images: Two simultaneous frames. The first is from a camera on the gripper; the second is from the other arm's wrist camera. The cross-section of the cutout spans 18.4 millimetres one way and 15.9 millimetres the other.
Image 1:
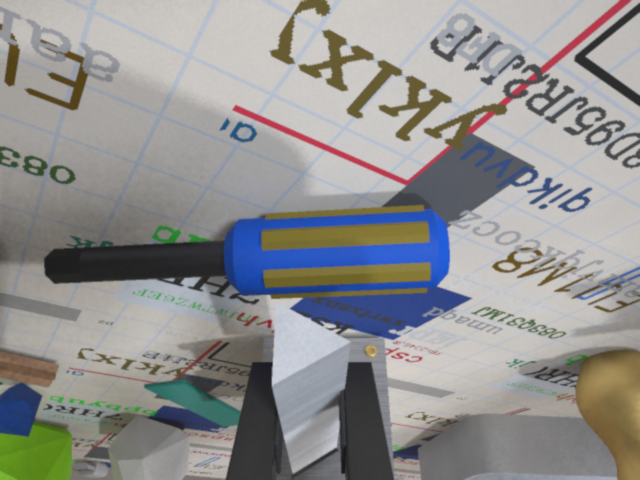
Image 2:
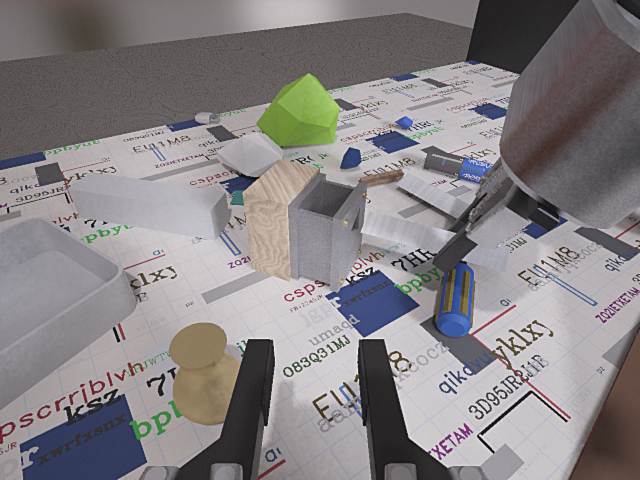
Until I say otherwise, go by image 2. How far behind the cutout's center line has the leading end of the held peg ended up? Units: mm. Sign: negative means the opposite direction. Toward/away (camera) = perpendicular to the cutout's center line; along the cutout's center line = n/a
-0.3
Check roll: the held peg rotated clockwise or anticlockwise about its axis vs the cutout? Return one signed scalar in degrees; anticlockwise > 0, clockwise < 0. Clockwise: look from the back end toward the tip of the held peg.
0.0
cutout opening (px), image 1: [308, 450]
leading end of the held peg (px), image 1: [307, 446]
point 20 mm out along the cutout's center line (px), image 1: [306, 436]
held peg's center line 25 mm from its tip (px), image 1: [306, 427]
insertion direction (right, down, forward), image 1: [0.00, 0.55, 0.83]
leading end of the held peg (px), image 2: [365, 224]
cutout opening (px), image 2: [356, 222]
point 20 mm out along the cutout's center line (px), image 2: [385, 230]
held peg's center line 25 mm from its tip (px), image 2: [402, 234]
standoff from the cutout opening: 6.3 mm
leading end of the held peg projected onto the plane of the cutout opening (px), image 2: [356, 222]
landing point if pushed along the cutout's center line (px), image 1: [308, 451]
